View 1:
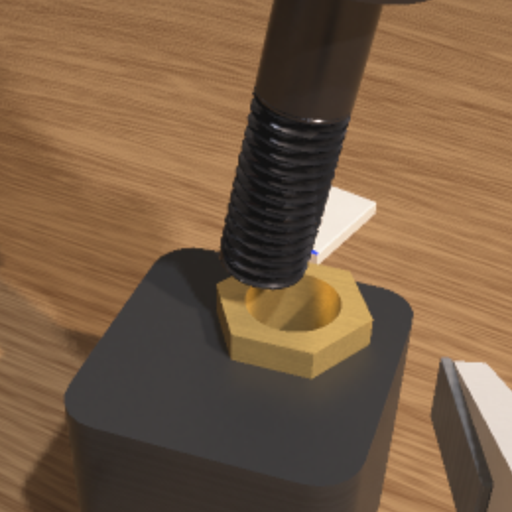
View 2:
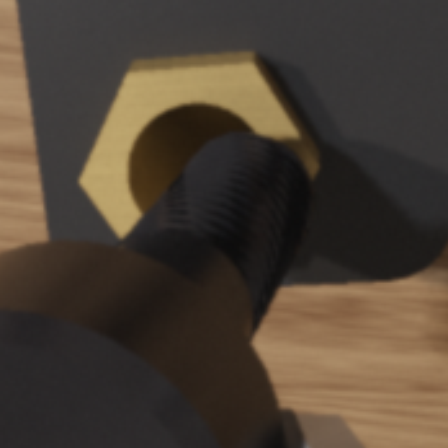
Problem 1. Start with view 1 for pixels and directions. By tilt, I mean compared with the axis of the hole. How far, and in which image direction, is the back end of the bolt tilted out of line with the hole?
9° to the right

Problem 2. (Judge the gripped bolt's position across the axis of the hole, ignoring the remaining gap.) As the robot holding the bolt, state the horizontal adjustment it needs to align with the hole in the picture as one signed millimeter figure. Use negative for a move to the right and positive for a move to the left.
-7.3 mm

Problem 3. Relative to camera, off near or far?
Far

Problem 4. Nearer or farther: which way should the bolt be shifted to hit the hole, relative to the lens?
Nearer

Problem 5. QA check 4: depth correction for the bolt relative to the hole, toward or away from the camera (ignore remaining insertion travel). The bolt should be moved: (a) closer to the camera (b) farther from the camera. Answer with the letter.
a

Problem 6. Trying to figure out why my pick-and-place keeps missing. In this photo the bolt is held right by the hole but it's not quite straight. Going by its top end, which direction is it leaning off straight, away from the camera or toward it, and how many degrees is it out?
Toward the camera, 5°
